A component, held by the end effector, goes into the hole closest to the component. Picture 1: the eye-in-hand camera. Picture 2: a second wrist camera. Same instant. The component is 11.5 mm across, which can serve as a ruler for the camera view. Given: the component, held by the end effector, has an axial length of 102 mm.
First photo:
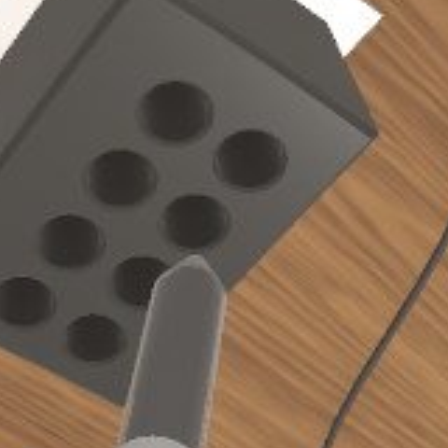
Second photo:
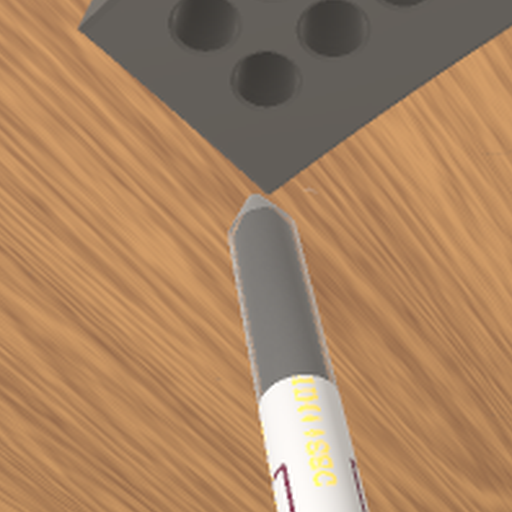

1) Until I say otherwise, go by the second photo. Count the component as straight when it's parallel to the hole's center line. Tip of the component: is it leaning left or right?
Left.
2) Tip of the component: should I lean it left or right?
Right.
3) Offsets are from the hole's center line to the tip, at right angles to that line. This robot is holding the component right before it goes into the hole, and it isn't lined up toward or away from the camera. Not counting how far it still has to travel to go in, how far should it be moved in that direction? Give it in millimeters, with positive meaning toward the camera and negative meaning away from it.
-2 mm
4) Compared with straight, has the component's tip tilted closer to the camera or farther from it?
Closer to the camera.
